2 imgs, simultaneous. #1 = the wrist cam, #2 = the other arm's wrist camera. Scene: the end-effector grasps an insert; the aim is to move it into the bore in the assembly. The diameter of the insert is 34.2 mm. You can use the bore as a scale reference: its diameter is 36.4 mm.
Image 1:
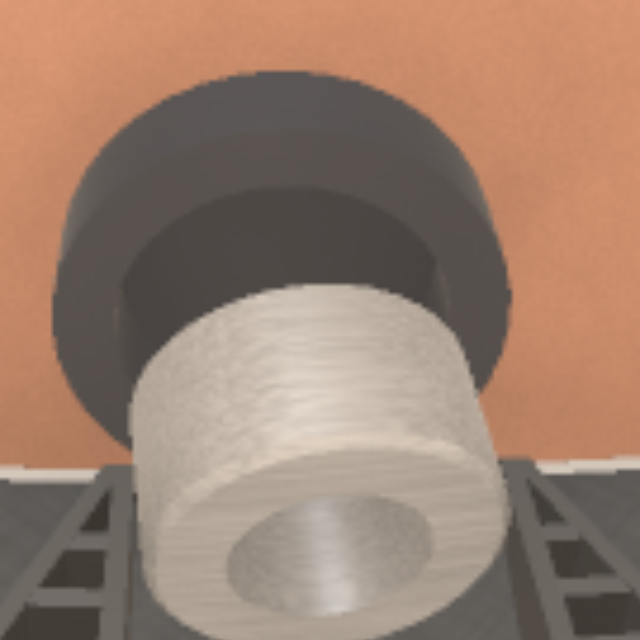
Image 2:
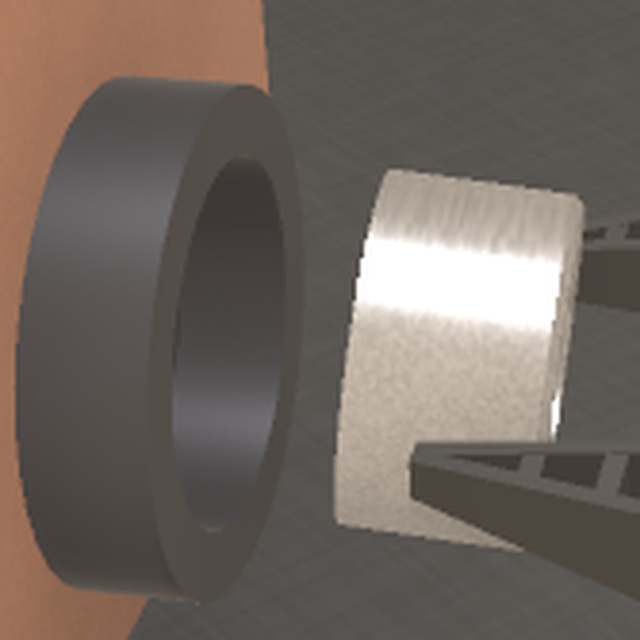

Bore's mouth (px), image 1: x=282, y=328
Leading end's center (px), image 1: x=300, y=407
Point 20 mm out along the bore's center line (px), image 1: x=292, y=455
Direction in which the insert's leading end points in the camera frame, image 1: [-0.10, -0.56, 0.82]
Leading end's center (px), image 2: x=366, y=346
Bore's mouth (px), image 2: x=232, y=342
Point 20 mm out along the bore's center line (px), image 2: x=433, y=360
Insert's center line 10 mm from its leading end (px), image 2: x=469, y=361
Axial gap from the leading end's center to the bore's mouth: 13.0 mm
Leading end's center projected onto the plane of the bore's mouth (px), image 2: x=236, y=335
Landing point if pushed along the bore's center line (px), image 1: x=294, y=327
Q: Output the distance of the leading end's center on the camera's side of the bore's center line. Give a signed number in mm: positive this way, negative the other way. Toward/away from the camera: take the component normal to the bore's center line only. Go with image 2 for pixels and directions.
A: -1.0
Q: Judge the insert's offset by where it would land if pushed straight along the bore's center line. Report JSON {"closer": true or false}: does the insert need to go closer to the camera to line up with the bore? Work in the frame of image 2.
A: {"closer": true}
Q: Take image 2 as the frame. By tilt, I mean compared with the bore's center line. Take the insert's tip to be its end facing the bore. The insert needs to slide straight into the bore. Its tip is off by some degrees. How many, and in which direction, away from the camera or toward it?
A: 9 degrees, toward the camera.
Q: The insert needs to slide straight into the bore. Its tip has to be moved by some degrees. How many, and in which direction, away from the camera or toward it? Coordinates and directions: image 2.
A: 9 degrees, away from the camera.
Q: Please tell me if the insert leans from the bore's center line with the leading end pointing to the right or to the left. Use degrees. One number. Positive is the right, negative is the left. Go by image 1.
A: -5
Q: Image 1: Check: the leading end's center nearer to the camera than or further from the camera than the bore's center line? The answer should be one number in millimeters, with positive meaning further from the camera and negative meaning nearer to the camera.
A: 0.0
